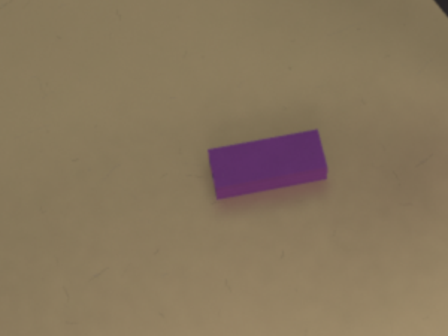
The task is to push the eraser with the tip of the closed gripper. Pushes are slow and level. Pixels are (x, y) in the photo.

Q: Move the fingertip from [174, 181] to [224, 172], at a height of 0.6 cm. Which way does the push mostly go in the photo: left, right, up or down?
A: right

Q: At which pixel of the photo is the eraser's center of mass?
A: [267, 164]

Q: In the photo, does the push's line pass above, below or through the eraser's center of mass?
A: Through it

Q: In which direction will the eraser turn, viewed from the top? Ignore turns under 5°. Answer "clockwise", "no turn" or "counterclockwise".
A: no turn
